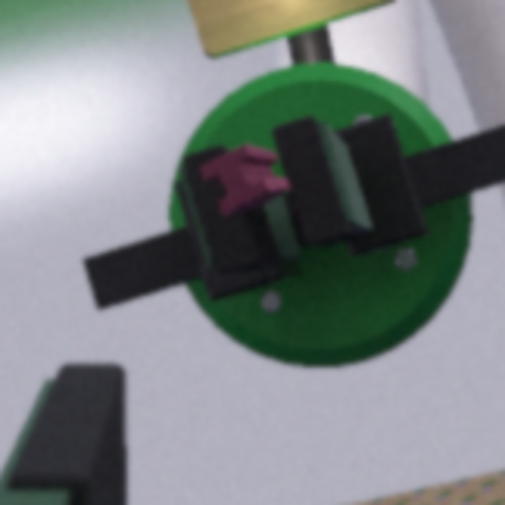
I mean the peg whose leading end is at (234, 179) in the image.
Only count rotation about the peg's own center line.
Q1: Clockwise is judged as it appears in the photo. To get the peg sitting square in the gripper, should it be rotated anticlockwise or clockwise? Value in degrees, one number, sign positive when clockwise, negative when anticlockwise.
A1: 11
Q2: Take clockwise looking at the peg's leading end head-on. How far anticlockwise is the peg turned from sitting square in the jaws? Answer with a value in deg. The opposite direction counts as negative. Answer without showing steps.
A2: 11
